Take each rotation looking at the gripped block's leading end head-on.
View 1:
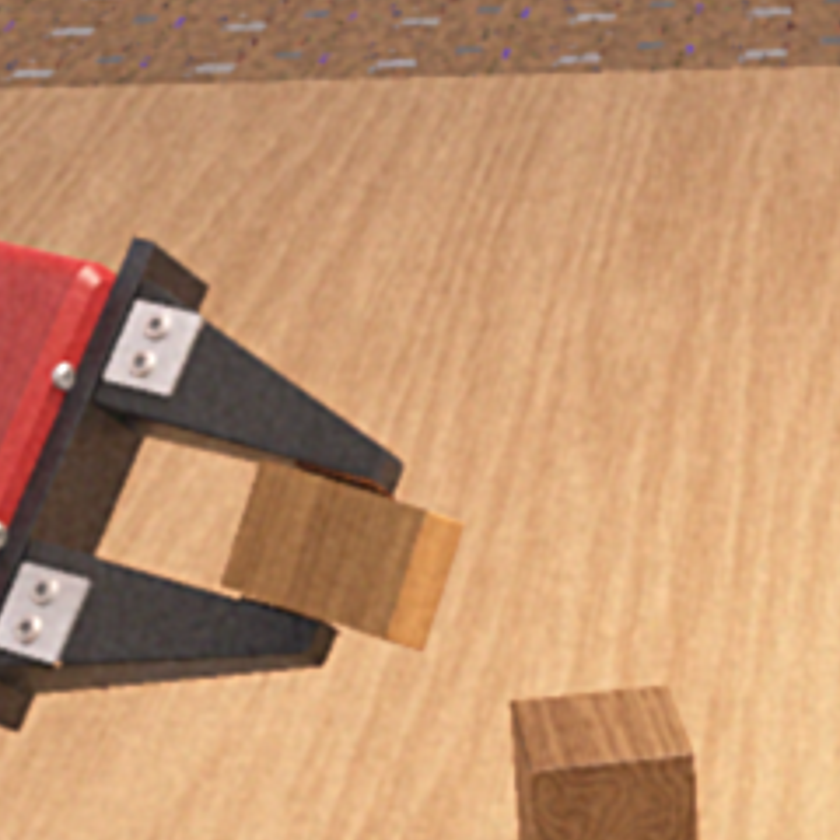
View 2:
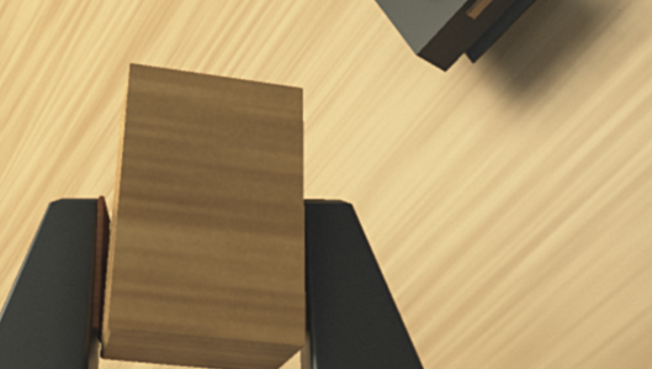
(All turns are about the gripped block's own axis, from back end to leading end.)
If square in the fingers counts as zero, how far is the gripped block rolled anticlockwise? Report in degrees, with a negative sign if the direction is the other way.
11
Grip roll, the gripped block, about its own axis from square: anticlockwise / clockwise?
Anticlockwise
